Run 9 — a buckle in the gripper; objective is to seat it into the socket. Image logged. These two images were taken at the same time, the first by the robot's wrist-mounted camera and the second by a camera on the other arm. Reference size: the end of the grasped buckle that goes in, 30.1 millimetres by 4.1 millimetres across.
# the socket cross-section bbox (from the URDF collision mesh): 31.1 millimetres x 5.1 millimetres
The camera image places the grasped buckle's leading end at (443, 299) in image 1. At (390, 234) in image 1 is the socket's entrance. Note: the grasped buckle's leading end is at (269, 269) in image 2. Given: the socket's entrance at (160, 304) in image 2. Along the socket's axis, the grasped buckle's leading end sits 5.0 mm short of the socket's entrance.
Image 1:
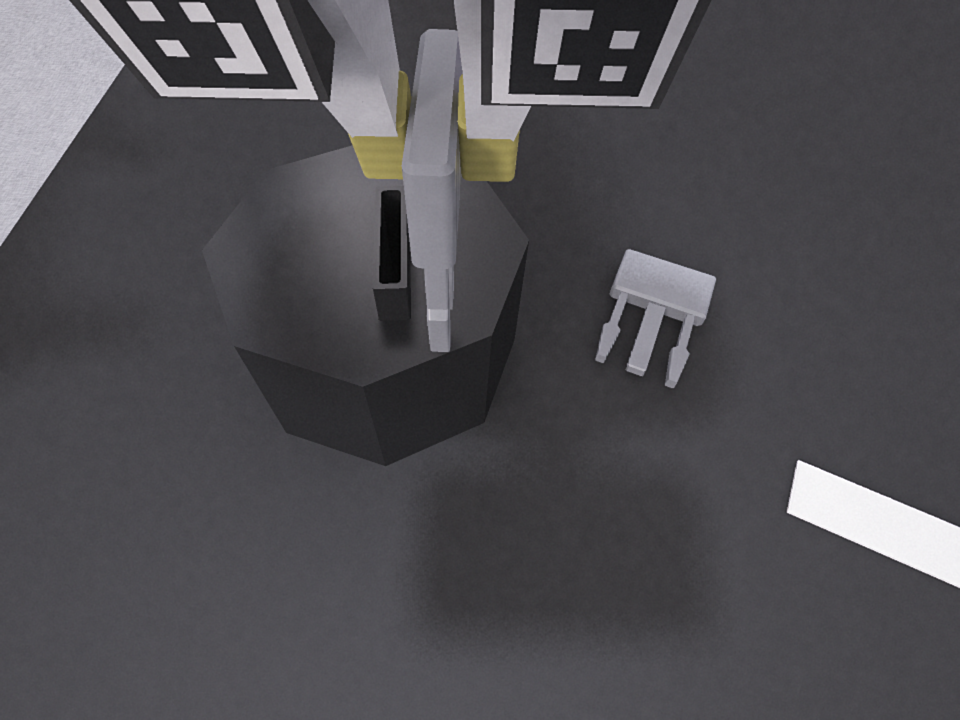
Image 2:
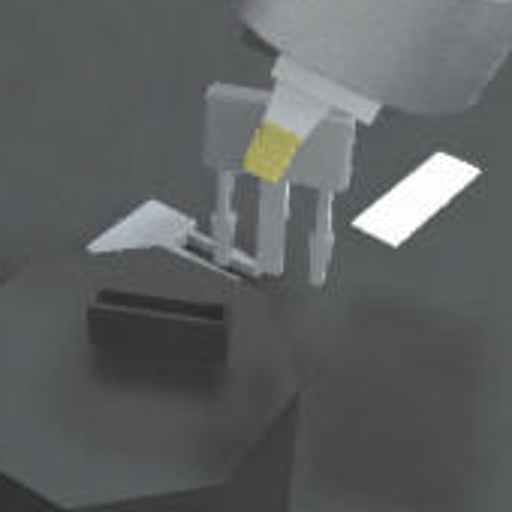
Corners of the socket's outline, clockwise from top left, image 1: (381, 190), (400, 189), (400, 283), (378, 284)
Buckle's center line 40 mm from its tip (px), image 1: (437, 144)
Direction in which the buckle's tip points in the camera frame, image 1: [-0.03, 0.53, 0.85]
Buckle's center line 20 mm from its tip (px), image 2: (273, 204)
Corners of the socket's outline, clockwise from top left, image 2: (99, 288), (225, 306), (221, 321), (94, 302)
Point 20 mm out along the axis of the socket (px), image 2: (160, 239)
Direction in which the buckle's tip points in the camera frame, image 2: [-0.04, 0.88, 0.47]
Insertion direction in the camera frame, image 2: [-0.04, 0.88, 0.47]
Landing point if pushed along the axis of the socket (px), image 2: (268, 285)
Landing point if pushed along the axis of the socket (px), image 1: (444, 313)
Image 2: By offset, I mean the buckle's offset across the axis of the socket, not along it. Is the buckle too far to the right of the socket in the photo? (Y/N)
Y
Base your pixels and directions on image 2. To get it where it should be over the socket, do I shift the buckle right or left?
left
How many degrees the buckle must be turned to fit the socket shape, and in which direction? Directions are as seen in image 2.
5.6° counterclockwise
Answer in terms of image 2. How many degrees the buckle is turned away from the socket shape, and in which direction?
5.6° clockwise
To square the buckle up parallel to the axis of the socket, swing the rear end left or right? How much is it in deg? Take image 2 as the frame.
0.0 degrees
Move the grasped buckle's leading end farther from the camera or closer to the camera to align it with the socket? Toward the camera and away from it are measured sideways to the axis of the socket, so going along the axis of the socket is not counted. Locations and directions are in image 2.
Closer
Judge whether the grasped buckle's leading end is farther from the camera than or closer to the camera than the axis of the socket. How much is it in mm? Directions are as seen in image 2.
Farther, 8.3 mm
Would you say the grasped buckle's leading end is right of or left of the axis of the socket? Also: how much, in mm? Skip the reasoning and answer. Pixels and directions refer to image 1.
Right, 10.8 mm
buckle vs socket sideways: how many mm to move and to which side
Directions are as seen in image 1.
10.8 mm, left
